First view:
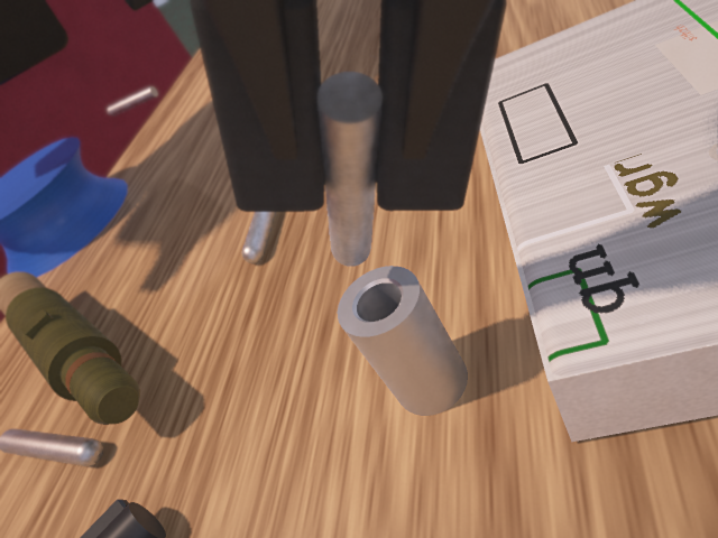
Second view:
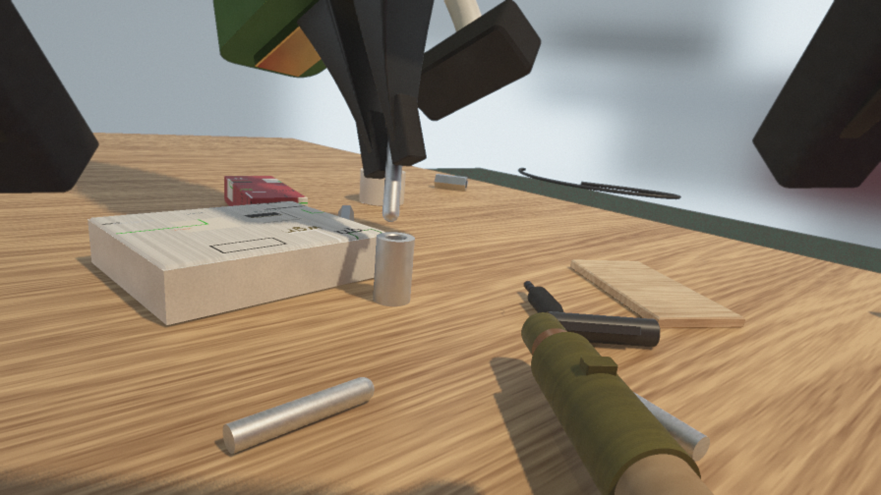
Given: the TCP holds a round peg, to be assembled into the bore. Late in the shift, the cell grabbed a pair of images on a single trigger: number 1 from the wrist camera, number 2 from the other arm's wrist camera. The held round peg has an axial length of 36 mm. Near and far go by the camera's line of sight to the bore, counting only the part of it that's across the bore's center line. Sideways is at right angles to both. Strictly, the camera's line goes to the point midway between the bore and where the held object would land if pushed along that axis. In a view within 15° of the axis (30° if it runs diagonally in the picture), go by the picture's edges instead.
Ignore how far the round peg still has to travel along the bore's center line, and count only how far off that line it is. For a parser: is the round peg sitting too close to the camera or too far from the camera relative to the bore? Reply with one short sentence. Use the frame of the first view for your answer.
It is too far from the camera.

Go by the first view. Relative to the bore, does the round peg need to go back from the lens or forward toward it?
Forward toward the lens, 5 mm.

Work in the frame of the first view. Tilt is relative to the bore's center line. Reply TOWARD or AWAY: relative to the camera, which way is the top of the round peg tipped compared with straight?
TOWARD

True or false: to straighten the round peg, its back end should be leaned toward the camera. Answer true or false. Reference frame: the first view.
false

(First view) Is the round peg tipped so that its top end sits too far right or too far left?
right

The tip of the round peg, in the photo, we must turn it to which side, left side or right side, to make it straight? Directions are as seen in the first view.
right
